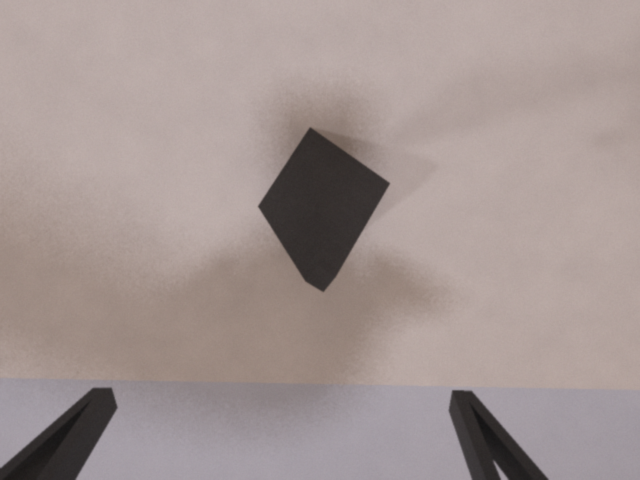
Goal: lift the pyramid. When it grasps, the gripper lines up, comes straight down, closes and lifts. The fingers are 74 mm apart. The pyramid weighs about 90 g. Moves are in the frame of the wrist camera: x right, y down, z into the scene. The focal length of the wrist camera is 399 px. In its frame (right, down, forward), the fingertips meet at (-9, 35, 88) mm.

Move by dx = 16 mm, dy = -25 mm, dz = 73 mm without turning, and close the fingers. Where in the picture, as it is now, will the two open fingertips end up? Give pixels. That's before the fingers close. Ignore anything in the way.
(246, 265) and (430, 265)

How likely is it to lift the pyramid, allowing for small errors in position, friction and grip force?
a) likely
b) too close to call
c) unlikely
b
